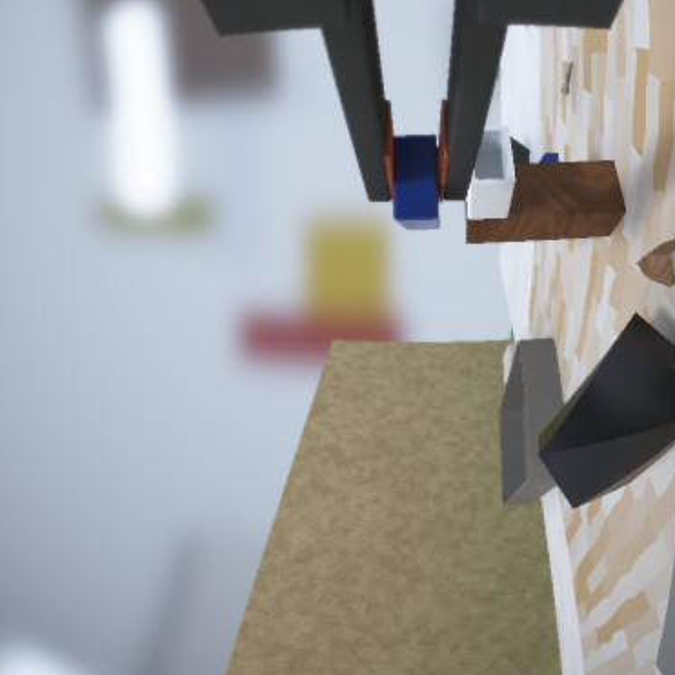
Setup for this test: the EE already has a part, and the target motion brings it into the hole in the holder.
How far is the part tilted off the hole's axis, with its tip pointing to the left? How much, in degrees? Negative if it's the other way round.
2
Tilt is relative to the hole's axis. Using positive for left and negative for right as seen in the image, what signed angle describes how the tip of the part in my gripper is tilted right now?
2°
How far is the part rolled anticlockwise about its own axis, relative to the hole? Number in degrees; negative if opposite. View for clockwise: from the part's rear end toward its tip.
0
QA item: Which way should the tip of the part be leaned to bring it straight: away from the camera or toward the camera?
The tip should be leaned 21° toward the camera.
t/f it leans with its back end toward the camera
true
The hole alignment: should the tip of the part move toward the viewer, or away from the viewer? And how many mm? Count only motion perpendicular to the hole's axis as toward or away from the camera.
32.1 mm away
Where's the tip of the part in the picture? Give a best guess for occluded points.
[422, 197]
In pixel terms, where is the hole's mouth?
[490, 154]
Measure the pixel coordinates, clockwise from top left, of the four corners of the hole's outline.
[471, 130], [503, 129], [509, 178], [475, 179]
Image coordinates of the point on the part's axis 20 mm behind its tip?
[419, 187]
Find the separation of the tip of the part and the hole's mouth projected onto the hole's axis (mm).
22.9
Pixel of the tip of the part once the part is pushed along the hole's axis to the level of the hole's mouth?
[426, 228]
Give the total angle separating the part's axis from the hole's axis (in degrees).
21
